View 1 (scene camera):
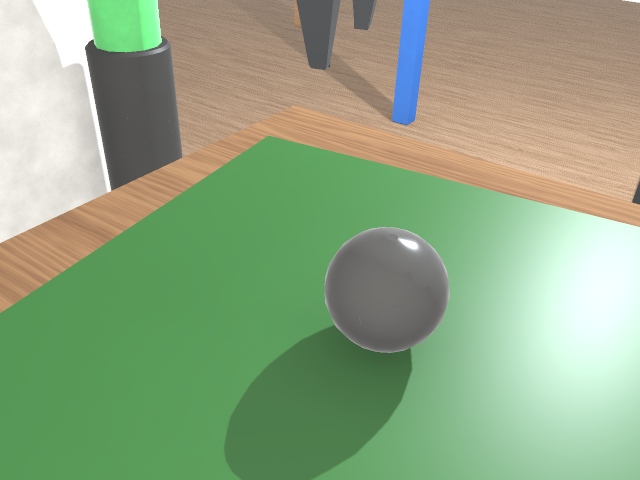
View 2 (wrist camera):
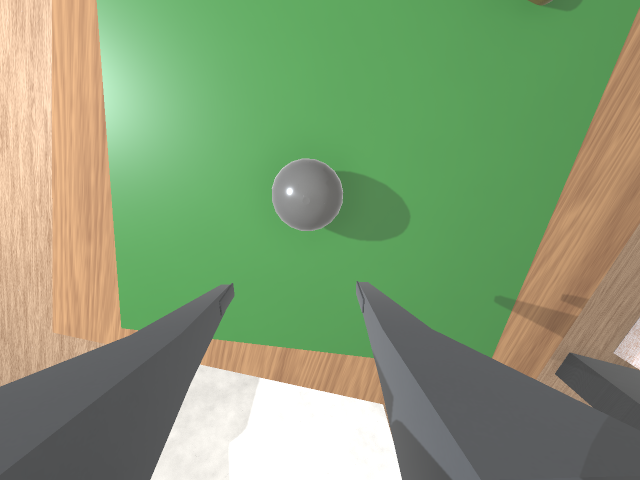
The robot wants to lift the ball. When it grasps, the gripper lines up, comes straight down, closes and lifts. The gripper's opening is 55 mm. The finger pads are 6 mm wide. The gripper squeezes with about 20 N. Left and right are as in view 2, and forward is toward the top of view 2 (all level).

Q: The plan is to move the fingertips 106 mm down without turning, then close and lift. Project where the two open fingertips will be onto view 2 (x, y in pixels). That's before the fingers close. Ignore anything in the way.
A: [272, 230] and [337, 229]

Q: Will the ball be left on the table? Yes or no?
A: Yes

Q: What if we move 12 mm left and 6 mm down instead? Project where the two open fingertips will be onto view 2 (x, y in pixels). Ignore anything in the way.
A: [211, 283] and [327, 281]

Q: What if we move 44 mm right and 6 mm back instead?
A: [330, 300] and [449, 297]
